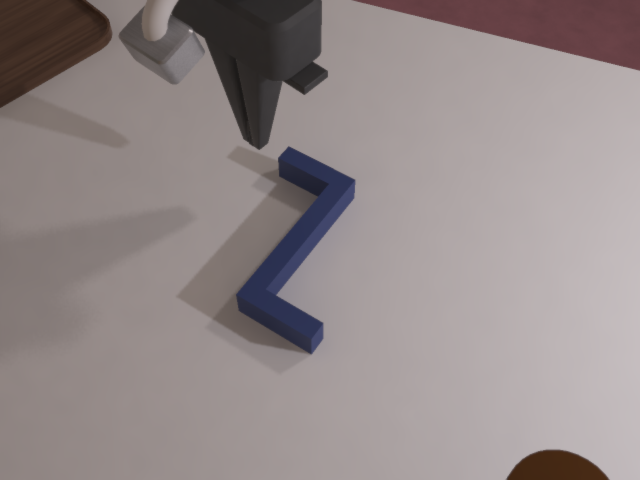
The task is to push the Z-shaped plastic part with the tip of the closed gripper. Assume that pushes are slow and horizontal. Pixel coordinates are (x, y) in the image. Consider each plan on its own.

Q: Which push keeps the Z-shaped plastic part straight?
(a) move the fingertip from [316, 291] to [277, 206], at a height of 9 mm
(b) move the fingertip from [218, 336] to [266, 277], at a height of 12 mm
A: (b)

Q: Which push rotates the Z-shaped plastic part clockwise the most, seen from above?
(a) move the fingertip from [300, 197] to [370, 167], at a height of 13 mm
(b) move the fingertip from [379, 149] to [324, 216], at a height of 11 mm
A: (a)

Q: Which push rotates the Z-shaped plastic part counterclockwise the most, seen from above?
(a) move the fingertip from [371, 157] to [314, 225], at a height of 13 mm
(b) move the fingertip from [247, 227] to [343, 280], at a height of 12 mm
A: (b)

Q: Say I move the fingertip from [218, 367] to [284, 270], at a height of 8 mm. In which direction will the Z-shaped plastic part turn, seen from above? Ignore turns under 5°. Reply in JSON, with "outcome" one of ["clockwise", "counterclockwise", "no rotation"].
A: {"outcome": "no rotation"}

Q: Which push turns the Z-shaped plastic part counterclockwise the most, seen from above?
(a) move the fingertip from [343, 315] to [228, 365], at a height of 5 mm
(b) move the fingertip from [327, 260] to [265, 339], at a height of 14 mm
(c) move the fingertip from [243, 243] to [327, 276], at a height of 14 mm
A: (c)
